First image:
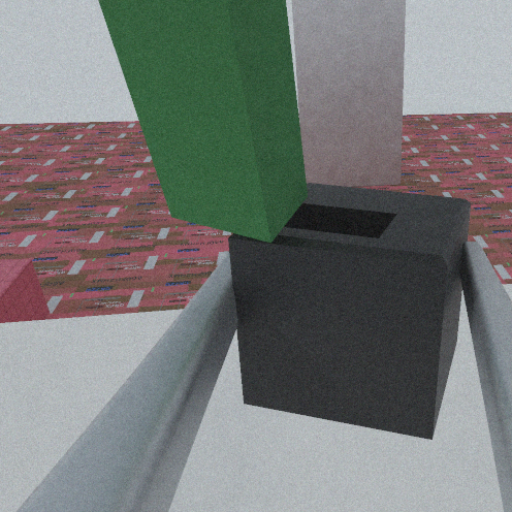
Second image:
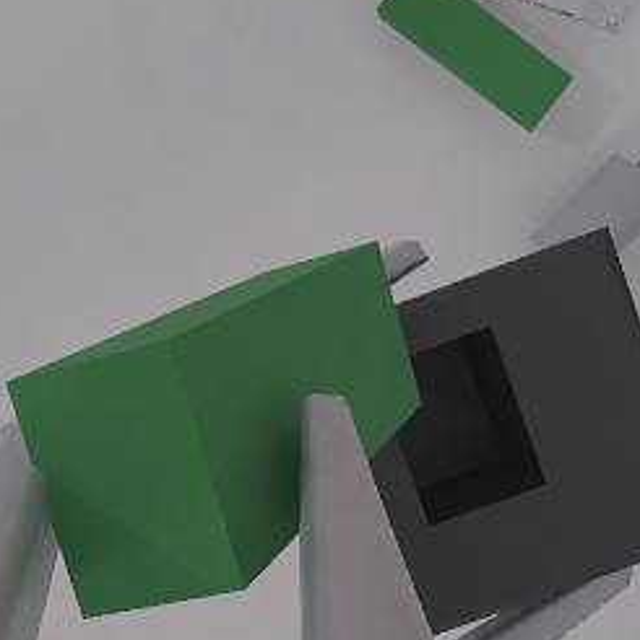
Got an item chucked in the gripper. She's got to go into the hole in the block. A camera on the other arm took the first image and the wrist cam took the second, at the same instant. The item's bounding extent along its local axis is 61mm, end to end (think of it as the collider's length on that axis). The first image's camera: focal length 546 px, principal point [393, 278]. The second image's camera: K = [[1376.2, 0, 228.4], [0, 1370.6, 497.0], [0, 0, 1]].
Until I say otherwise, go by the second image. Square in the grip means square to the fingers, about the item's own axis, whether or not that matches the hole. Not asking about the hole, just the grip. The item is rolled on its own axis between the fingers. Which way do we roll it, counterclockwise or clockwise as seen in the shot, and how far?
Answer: Clockwise, 18°

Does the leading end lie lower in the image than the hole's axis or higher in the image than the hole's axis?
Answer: Higher

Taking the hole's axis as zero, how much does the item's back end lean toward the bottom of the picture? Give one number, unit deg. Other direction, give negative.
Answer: 10

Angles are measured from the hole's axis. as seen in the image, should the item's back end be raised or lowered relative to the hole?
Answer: it should be raised.

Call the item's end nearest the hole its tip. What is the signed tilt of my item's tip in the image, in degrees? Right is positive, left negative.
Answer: 17°

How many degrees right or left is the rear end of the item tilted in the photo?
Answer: 17° left.

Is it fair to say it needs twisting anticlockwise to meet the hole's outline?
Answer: Yes

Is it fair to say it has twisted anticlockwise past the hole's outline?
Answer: No

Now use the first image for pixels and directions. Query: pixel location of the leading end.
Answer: [241, 206]

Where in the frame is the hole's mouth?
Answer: [337, 219]

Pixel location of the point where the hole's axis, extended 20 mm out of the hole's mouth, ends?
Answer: [337, 107]

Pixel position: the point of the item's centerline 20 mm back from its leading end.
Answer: [217, 97]

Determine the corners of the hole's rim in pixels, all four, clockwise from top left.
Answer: [272, 225], [303, 203], [397, 213], [378, 238]

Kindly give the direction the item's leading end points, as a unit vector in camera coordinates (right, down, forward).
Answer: [-0.02, 0.71, 0.70]

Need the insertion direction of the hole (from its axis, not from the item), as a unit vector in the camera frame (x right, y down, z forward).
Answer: [-0.04, 0.91, 0.42]

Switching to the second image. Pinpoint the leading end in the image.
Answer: [342, 337]

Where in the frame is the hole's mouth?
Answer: [459, 427]

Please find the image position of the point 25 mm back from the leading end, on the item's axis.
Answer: [274, 383]

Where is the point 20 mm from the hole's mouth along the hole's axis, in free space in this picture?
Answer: [483, 440]

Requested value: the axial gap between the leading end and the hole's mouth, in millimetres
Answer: 4

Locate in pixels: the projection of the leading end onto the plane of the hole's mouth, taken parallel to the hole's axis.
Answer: [341, 337]

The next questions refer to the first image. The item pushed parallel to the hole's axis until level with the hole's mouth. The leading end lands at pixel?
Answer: [243, 226]
